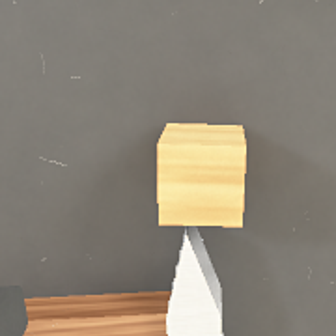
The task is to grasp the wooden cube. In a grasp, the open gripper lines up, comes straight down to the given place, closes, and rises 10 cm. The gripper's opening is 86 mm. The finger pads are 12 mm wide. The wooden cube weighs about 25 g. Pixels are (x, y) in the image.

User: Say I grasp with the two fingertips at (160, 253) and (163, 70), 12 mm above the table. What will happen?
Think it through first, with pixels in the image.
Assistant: Way in: clear.
The fingers overlap it by 22 mm from their tips.
Width at the pads: 34 mm
Once gripped, the pads press on it head-on.
Weight: about 25 g
Center of mass: (202, 172), 17 mm horizontally from the middle of where it's gripped
The pads can hold that.
Answer: It's held firmly, and lifts cleanly.
